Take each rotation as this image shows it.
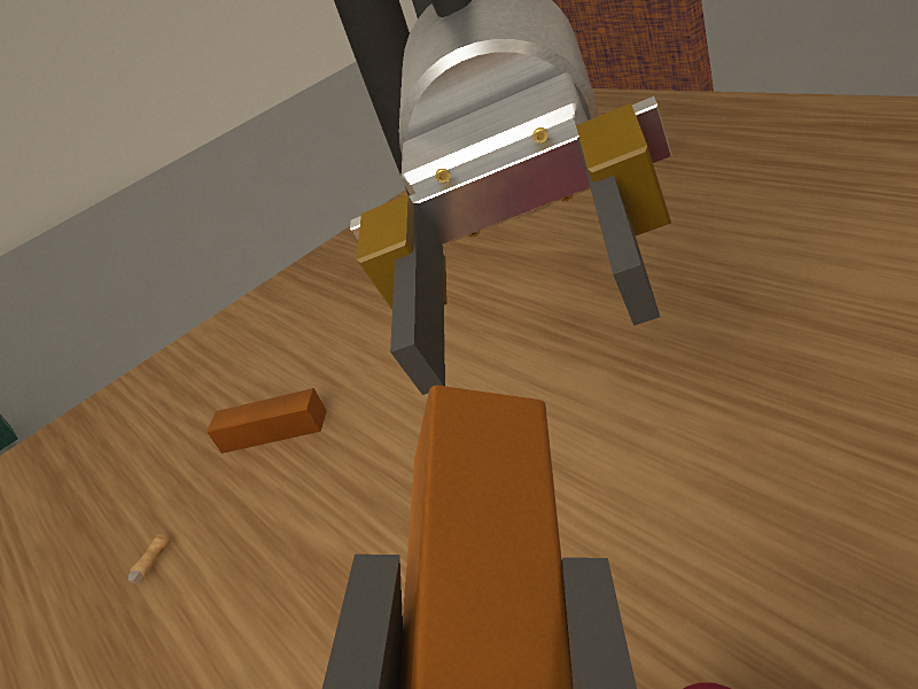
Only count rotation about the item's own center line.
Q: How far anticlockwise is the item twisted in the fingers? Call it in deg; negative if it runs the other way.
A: -11

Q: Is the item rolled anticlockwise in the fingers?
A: No
